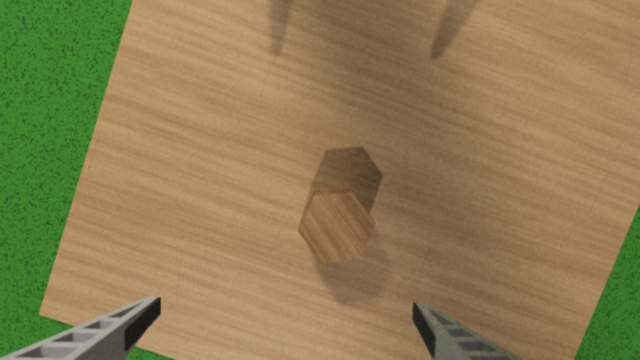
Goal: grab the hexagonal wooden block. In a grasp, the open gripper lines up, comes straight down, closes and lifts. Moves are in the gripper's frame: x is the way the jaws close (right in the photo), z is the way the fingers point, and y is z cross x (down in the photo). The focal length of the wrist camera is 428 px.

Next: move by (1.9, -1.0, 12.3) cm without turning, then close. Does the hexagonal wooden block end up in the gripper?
Yes.
